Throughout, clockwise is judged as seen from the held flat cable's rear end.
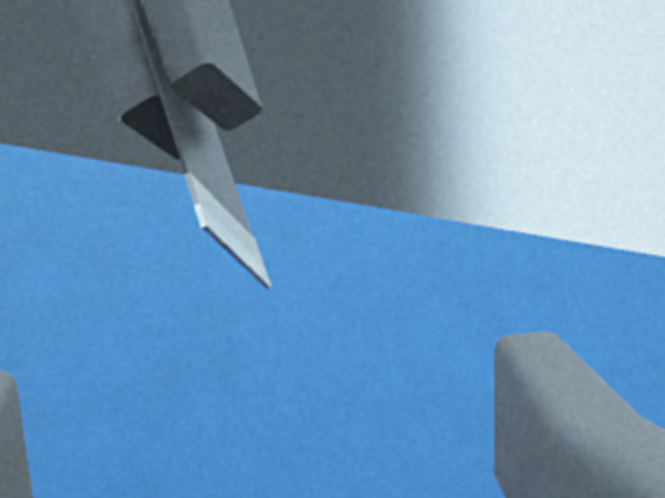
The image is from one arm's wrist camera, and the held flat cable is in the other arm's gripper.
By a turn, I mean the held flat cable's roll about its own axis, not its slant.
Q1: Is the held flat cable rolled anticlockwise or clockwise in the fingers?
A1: Anticlockwise
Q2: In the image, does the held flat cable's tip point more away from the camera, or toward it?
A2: Toward
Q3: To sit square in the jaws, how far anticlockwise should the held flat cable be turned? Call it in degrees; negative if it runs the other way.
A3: -5
